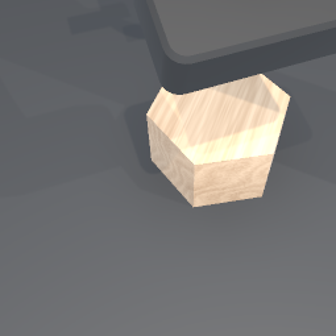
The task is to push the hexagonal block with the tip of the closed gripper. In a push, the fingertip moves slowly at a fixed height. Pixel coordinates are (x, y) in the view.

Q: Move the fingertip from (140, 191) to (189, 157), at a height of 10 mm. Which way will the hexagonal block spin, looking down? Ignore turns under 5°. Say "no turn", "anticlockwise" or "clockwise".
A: no turn
